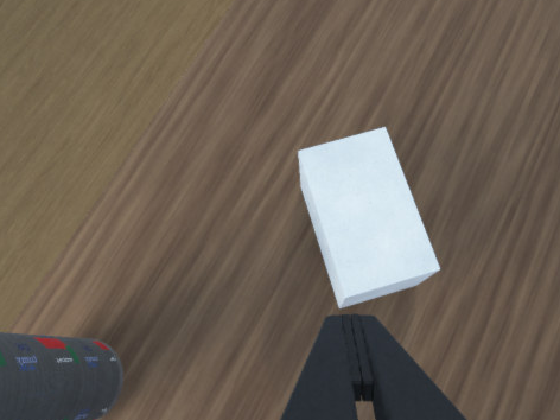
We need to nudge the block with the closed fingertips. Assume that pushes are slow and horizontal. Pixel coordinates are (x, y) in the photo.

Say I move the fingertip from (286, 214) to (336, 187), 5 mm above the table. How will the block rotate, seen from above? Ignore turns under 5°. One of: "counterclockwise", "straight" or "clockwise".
clockwise

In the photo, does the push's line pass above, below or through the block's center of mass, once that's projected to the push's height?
Above it

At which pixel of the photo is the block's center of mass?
(361, 222)

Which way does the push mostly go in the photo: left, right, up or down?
right
